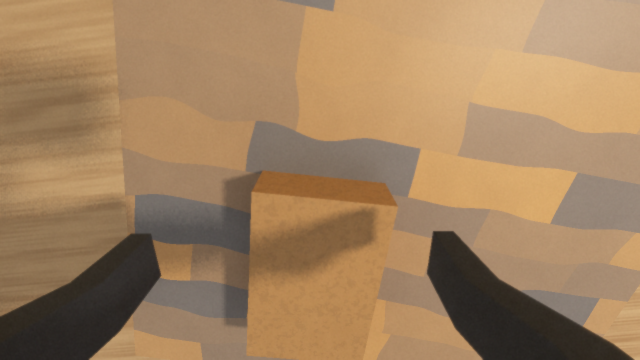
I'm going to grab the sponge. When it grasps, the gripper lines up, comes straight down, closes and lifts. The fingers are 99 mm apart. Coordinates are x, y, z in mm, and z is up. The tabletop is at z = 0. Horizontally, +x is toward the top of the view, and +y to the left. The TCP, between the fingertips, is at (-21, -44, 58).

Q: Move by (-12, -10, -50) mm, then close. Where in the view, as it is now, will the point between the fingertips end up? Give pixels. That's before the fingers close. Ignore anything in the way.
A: (320, 217)

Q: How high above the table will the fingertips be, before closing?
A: 8 mm

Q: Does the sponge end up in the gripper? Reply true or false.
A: true

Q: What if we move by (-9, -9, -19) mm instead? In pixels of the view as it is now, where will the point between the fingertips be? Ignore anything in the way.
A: (318, 245)

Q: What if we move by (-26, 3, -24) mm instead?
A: (293, 270)

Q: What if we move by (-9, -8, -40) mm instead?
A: (315, 221)

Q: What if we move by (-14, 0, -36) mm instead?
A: (299, 234)

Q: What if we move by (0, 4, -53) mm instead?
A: (293, 194)

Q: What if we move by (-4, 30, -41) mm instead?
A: (239, 211)
